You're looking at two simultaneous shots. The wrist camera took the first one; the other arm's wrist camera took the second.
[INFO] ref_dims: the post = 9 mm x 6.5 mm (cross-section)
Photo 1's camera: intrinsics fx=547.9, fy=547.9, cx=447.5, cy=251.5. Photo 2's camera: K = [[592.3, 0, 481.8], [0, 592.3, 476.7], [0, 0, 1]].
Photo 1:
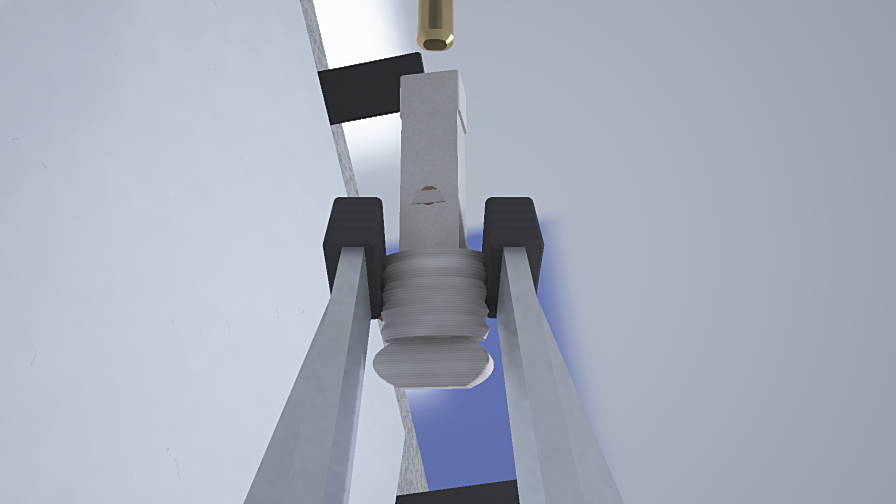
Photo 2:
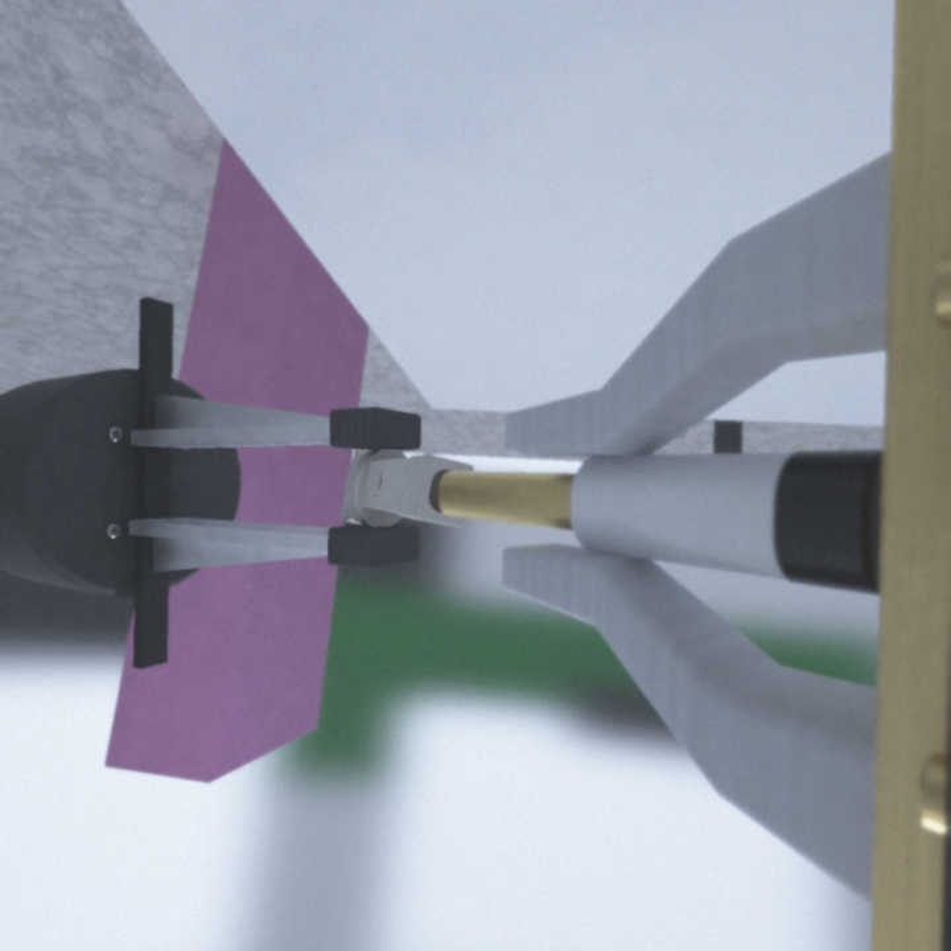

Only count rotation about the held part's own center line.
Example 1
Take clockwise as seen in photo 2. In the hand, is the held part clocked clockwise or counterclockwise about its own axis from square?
Clockwise

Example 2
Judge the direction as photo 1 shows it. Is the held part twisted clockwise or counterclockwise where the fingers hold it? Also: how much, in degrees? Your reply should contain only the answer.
Counterclockwise, 11 deg

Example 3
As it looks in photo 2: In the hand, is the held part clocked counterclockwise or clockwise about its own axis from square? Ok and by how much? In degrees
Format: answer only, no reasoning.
Clockwise, 11 deg
